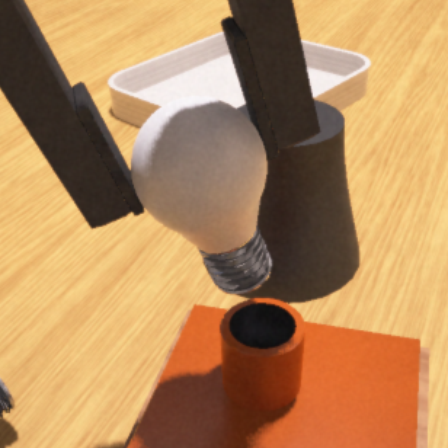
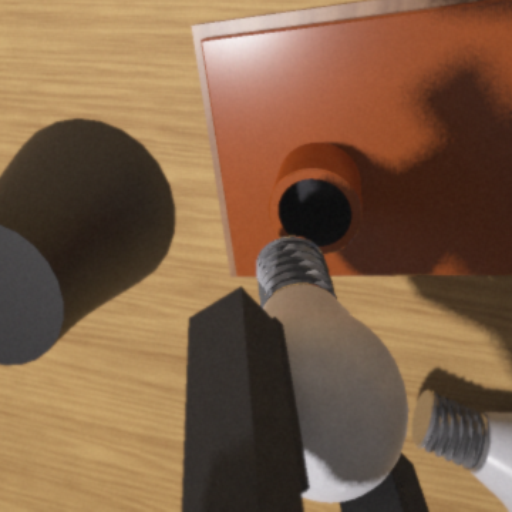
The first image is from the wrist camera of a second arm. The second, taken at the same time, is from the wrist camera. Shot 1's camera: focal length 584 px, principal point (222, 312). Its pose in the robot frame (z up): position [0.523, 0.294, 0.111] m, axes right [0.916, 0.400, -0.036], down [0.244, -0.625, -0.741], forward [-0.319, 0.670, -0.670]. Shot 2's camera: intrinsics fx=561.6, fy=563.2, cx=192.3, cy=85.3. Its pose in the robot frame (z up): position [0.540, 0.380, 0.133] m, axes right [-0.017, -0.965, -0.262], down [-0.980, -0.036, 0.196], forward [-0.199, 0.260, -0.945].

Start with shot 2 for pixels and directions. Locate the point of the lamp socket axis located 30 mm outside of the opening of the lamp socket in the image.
(303, 289)
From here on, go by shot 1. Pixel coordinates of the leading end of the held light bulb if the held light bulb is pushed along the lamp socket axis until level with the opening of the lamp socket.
(243, 307)
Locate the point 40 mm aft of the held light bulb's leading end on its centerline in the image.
(179, 122)
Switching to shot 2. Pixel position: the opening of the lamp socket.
(314, 213)
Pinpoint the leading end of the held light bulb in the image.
(290, 262)
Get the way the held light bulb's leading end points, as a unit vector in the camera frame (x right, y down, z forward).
[0.02, -0.38, 0.92]
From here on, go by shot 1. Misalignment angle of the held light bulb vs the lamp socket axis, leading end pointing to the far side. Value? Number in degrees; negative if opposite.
8.9
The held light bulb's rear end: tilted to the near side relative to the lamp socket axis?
Yes
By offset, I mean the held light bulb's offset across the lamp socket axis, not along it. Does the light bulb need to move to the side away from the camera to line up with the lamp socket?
No
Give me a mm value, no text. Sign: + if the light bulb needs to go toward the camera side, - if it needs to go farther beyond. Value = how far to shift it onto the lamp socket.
6.0
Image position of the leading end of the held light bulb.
(242, 272)
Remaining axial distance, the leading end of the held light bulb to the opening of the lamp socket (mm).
10.5 mm
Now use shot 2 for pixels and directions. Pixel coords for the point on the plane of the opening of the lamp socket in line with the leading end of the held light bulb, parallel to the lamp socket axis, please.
(295, 238)
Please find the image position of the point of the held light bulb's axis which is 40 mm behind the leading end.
(331, 465)
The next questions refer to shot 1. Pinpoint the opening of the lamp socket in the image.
(262, 324)
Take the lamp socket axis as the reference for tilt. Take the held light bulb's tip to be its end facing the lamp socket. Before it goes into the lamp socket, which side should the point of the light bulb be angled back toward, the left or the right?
It should be angled back toward the left.
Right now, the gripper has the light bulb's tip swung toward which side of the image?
Right
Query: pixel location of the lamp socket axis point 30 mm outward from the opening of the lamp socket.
(264, 212)
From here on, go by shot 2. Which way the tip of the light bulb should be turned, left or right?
It should be turned to the right.
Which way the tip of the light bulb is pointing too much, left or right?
It points too much to the left.
